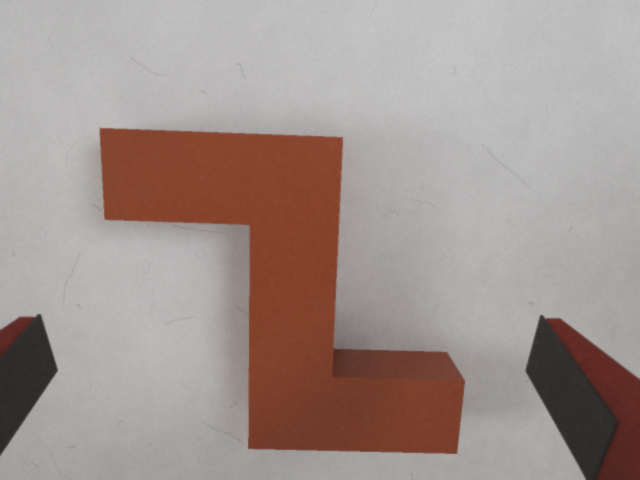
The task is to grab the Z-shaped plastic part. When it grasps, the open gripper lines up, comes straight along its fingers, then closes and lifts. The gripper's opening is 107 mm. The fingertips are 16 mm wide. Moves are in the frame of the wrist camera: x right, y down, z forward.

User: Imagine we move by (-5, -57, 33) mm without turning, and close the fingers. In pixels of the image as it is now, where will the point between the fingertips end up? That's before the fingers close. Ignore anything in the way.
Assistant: (283, 121)

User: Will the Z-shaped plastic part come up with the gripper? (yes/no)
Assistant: no

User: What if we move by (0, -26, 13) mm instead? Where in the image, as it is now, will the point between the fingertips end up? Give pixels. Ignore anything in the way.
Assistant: (296, 228)

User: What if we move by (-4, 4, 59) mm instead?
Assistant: (291, 318)
